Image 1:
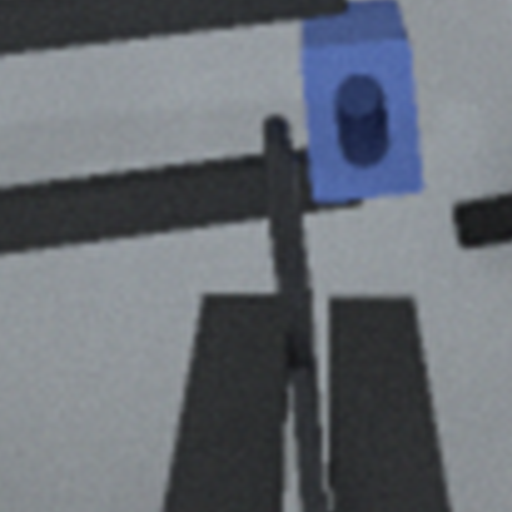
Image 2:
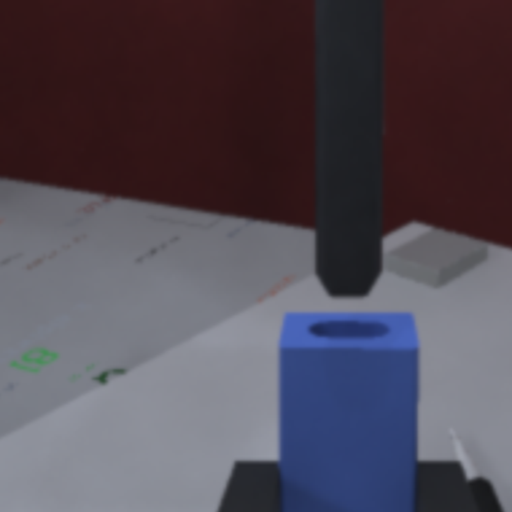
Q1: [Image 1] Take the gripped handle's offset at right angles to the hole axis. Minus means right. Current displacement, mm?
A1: 13.3 mm
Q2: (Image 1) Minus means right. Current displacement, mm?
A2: 13.3 mm
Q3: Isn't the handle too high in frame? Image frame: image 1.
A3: No
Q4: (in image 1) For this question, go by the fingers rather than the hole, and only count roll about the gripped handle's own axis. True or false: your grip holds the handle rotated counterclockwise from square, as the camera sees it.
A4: True
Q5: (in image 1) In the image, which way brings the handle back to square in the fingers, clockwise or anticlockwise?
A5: clockwise
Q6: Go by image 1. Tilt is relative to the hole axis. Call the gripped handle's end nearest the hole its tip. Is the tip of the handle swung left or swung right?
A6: It's swung left.
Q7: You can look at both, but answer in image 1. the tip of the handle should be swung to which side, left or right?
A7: right
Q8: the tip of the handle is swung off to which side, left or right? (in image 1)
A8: left
